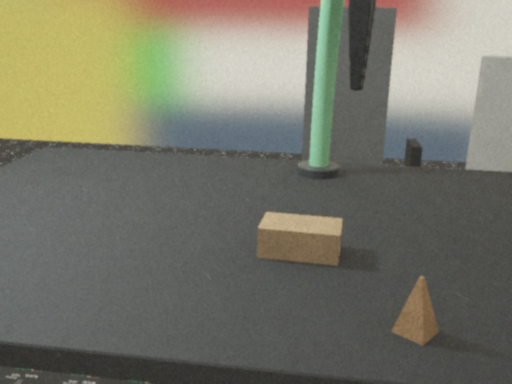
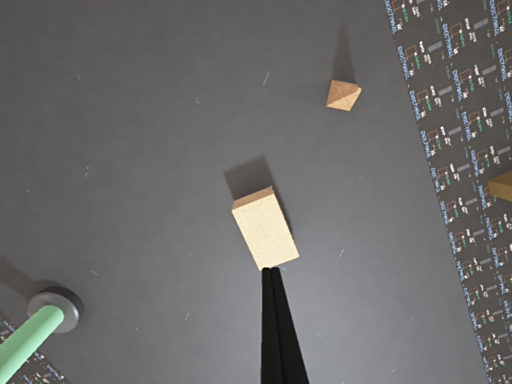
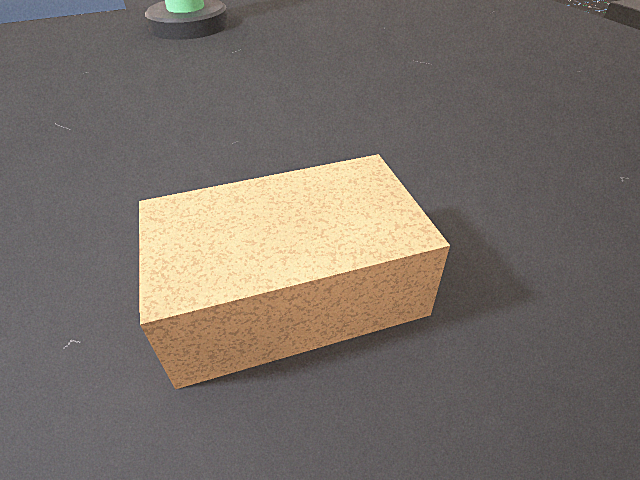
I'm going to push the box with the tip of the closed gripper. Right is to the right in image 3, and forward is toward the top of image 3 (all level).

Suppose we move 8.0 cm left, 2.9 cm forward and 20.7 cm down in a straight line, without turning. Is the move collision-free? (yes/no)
no
